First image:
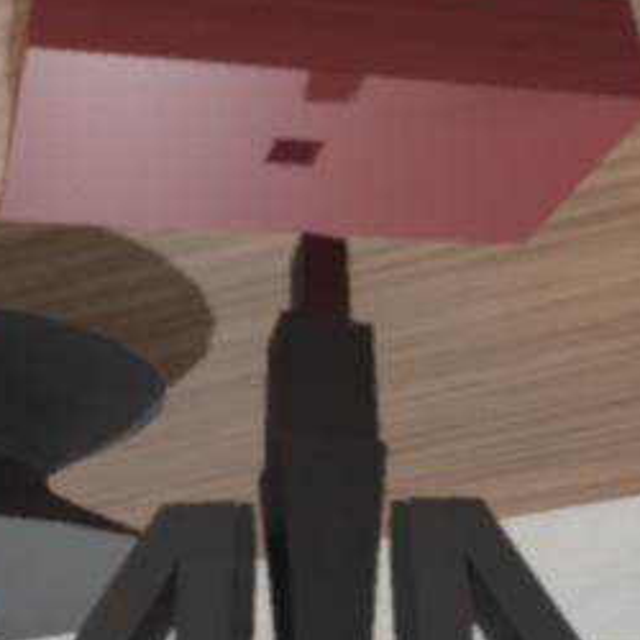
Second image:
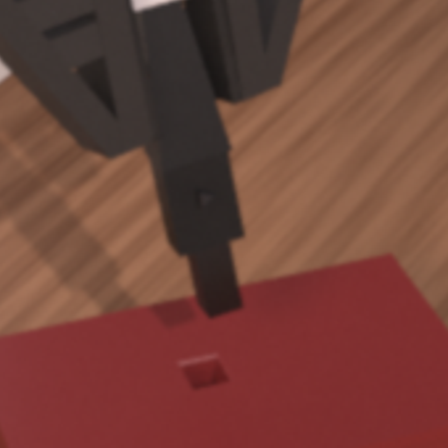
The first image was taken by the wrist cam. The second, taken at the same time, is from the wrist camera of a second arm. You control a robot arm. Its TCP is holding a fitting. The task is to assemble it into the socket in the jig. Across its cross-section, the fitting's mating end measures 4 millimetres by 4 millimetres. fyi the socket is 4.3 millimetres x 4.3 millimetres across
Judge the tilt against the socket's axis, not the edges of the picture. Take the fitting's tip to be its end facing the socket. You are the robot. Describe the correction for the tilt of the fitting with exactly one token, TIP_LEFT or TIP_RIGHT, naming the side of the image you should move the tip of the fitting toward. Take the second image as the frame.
TIP_LEFT

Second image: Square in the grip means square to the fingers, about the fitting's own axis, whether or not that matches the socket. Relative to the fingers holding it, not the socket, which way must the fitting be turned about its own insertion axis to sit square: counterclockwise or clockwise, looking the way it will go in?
Counterclockwise

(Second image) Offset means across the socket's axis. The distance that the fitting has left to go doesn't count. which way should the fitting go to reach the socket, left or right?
left

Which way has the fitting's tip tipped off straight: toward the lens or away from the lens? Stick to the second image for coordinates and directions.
Toward the lens, by 12°.

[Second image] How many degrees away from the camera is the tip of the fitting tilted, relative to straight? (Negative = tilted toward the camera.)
-12°
